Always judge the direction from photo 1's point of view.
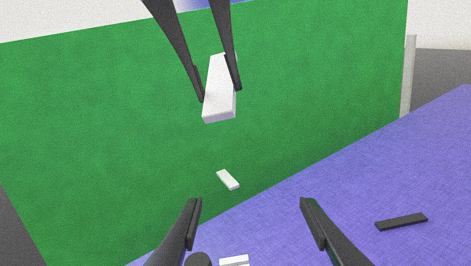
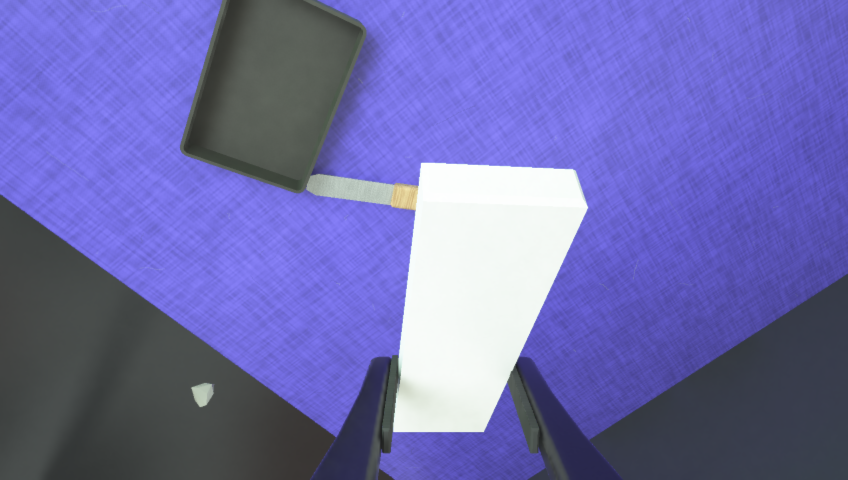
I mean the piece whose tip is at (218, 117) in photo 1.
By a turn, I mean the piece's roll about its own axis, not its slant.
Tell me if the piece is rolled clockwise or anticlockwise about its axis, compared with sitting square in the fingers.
clockwise
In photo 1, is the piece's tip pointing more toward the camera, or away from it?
toward
